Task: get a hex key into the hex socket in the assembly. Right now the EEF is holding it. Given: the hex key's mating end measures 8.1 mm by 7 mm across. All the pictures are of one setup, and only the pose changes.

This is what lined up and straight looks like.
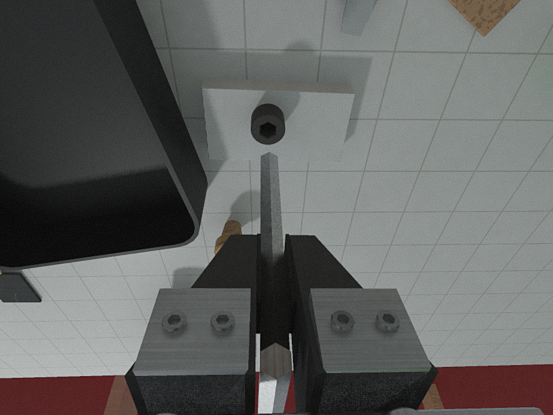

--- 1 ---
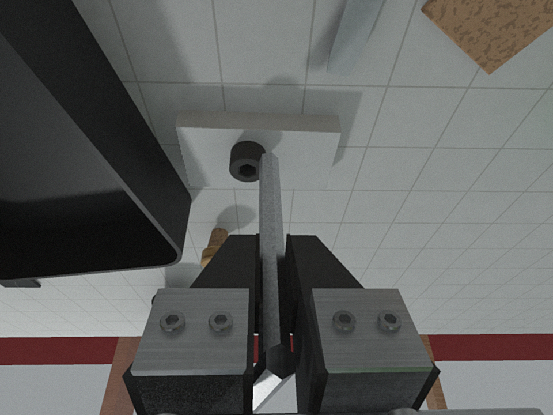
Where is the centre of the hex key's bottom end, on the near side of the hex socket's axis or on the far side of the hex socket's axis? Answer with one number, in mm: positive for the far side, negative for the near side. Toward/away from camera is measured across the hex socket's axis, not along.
-10.1
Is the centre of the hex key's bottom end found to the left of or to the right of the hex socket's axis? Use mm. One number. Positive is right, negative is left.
9.0
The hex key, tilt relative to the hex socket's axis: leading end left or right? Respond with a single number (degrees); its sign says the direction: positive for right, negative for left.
0
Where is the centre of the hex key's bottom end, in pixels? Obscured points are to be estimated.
(268, 159)
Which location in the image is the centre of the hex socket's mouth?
(247, 171)
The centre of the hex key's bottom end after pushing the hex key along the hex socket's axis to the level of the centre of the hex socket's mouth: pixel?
(268, 155)
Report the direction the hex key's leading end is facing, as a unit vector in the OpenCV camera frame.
[-0.03, -0.68, 0.73]
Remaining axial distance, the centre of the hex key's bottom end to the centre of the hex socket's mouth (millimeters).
2.4 mm
